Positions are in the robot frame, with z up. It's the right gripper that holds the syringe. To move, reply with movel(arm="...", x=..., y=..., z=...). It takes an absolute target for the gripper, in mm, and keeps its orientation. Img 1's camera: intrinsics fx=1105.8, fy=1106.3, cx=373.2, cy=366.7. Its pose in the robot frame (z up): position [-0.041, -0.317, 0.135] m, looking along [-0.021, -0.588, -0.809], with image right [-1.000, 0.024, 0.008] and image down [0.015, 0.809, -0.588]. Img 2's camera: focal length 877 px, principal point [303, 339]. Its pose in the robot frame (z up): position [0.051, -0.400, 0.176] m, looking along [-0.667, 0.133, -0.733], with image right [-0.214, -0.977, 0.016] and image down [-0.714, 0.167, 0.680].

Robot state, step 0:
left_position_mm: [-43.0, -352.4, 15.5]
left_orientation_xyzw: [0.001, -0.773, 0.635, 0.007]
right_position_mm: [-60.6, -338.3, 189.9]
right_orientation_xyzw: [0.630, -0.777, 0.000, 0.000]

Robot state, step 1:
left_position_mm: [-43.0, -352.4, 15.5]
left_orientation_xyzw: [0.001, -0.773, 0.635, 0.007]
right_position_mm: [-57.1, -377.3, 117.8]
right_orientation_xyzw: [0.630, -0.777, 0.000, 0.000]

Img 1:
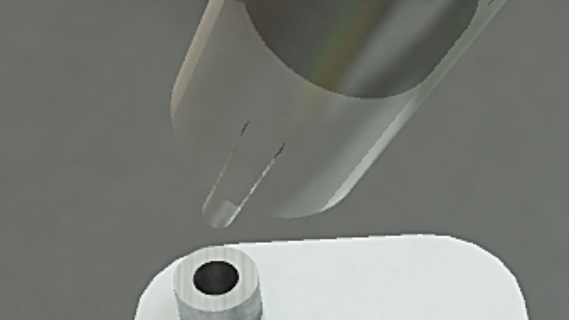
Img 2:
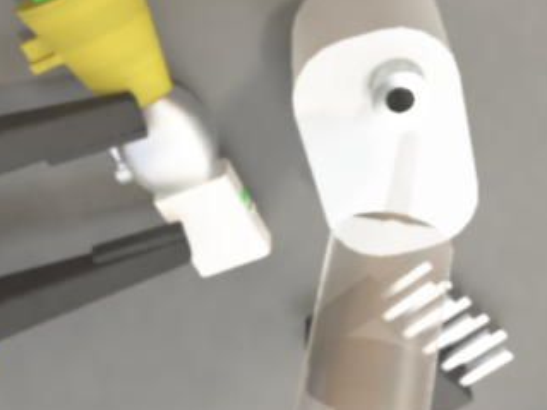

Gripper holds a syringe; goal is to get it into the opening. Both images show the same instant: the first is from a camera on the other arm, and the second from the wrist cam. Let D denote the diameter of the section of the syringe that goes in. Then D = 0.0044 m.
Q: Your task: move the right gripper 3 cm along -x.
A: movel(arm="right", x=-87.1, y=-377.3, z=117.8)
